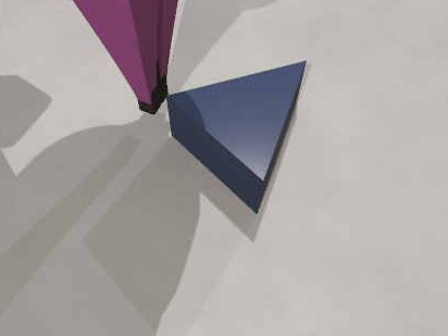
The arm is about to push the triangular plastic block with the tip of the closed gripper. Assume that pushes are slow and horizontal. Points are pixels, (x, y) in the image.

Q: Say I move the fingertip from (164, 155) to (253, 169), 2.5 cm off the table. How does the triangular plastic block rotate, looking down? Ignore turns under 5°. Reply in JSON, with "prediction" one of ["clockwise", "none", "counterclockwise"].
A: {"prediction": "counterclockwise"}
